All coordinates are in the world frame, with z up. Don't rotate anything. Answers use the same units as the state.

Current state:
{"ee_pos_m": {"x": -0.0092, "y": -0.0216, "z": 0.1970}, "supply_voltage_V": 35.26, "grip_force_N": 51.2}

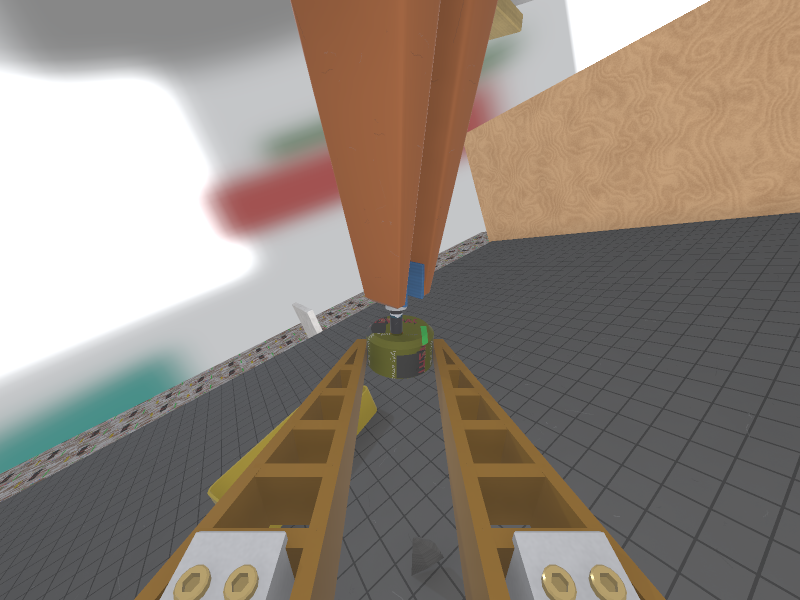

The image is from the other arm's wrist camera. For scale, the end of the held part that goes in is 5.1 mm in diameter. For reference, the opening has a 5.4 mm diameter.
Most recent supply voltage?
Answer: 35.26 V
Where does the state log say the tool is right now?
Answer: {"x": -0.0092, "y": -0.0216, "z": 0.1970}
